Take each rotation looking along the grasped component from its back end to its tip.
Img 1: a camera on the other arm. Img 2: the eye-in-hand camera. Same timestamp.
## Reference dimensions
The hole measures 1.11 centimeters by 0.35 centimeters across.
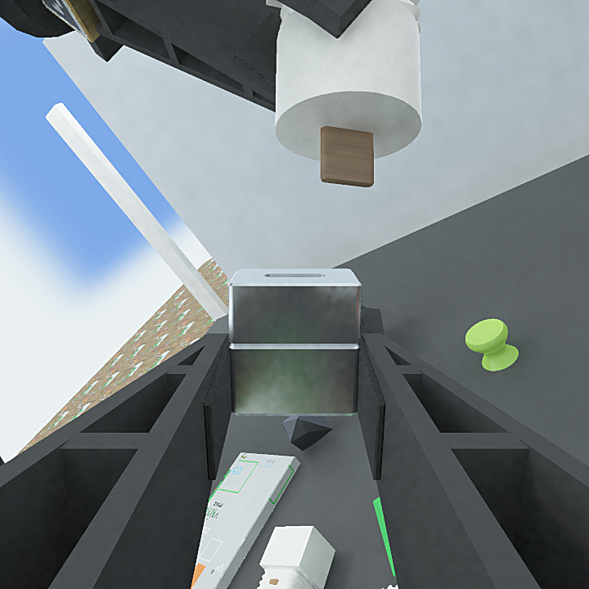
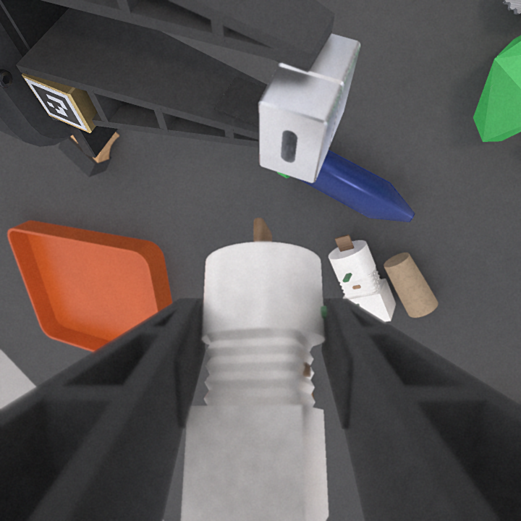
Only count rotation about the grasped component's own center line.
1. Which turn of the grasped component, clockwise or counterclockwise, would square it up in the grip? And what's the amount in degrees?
15.1° clockwise
